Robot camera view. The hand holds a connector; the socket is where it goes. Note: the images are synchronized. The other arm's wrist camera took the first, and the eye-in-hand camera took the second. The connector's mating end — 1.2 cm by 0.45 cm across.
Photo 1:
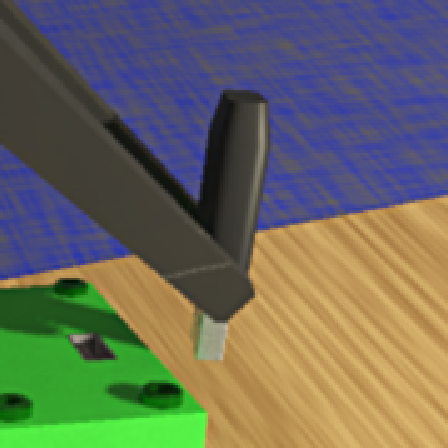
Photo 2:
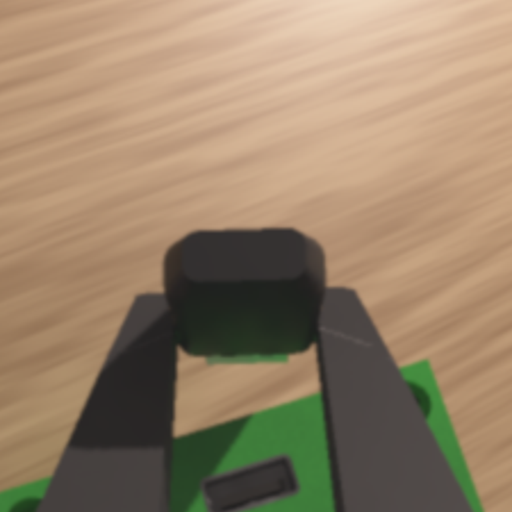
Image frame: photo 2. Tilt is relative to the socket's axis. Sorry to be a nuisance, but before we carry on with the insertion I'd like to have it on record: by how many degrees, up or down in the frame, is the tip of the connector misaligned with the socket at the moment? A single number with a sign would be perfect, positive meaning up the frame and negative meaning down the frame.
-3°
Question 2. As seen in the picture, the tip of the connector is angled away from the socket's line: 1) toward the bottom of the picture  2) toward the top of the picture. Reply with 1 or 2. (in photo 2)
1
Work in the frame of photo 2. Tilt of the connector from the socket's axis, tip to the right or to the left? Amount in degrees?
1° right
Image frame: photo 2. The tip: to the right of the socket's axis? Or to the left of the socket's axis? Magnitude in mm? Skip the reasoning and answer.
0.3 mm left
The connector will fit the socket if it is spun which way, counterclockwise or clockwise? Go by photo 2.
counterclockwise
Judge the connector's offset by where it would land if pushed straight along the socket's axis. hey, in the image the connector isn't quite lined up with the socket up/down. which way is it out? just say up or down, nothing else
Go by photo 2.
up
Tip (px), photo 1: [205, 348]
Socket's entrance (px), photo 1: [91, 347]
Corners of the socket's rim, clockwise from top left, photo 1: [69, 336], [95, 334], [115, 358], [87, 361]
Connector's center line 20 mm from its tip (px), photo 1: [223, 234]
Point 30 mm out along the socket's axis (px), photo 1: [99, 174]
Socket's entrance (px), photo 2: [250, 486]
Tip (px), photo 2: [246, 349]
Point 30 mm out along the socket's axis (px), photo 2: [251, 469]
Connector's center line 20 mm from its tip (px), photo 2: [245, 310]
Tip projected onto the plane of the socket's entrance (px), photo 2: [246, 349]
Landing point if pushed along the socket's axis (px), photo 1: [205, 350]
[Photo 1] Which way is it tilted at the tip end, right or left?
left
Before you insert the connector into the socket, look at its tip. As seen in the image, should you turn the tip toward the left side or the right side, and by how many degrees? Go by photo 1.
The right side, 3 degrees
